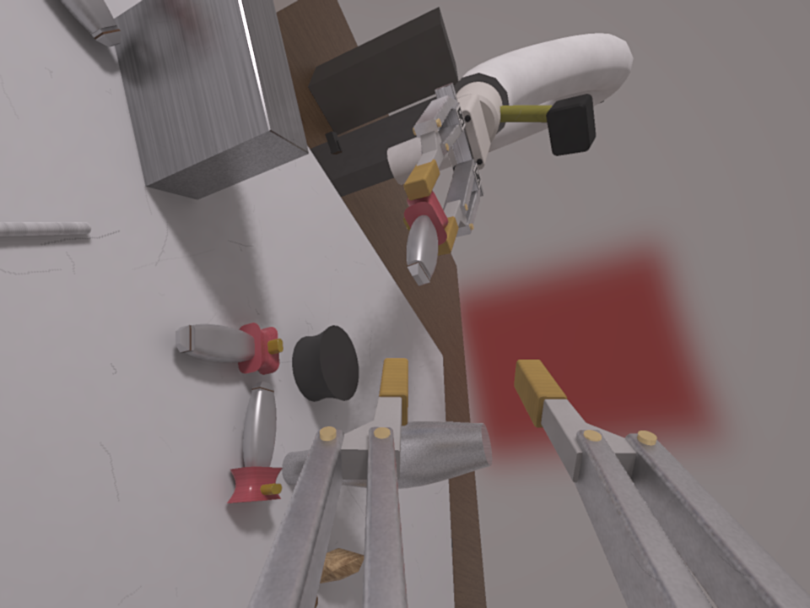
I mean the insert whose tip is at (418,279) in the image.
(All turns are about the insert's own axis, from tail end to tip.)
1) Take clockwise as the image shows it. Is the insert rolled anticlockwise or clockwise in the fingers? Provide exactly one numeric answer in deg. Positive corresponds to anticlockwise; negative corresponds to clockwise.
6

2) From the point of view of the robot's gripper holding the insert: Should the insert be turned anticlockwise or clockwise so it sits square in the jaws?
anticlockwise

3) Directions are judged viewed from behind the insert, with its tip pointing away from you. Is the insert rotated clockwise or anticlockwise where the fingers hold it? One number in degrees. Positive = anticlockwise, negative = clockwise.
-6

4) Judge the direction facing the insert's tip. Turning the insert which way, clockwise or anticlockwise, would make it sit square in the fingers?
clockwise
